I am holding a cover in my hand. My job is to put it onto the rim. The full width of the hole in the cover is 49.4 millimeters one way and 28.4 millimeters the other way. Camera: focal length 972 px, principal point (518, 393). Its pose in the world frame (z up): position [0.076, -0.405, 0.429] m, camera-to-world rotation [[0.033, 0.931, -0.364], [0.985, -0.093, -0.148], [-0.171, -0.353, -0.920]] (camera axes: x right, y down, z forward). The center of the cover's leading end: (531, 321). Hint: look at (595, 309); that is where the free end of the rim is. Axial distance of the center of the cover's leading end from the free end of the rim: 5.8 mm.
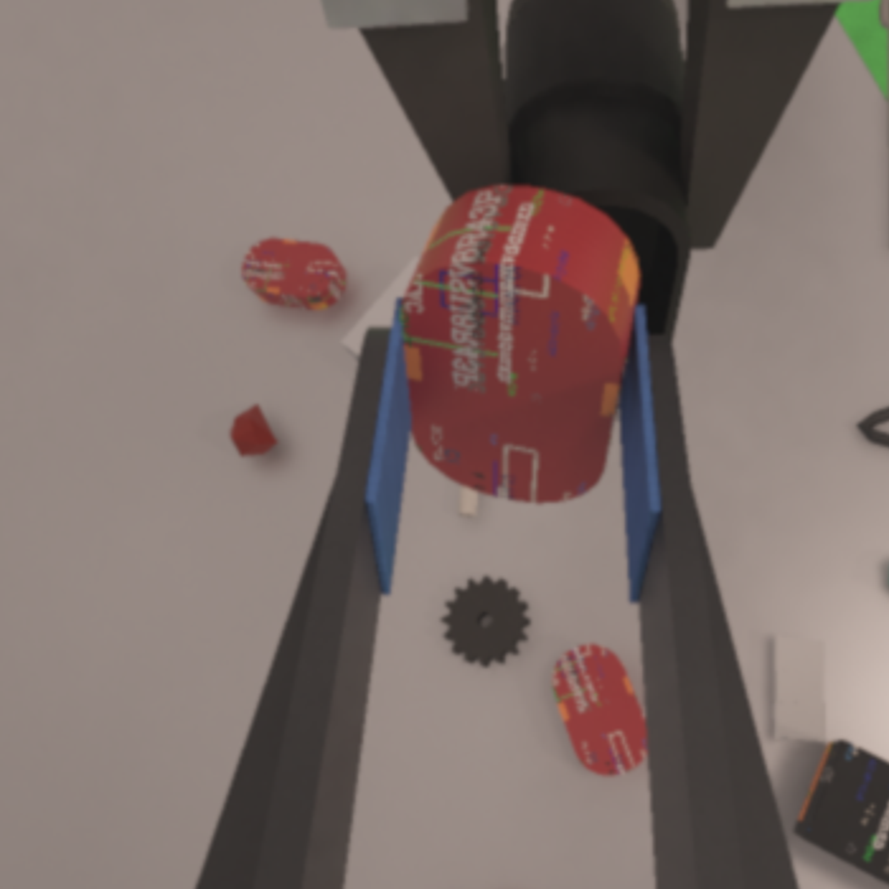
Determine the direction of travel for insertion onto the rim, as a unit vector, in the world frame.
[-0.95, 0.00, -0.33]
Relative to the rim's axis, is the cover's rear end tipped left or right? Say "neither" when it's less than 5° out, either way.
Left
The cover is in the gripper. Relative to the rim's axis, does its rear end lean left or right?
Left
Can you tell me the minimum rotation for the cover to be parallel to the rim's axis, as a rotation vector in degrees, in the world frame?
[-4, 2, 11]
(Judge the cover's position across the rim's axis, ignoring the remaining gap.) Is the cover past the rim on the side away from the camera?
No
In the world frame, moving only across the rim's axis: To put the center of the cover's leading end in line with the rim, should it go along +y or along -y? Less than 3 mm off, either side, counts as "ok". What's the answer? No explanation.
+y
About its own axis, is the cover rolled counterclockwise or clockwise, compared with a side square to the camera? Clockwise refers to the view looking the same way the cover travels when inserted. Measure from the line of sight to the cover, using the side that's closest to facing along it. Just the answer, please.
Counterclockwise
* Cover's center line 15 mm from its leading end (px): (508, 394)
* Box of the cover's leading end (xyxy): [432, 184, 638, 428]
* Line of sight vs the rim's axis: 45°
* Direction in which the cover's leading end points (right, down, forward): [0.22, -0.75, 0.63]
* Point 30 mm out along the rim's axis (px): (600, 461)
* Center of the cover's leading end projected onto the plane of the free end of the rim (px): (531, 295)
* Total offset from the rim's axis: 10.6 mm
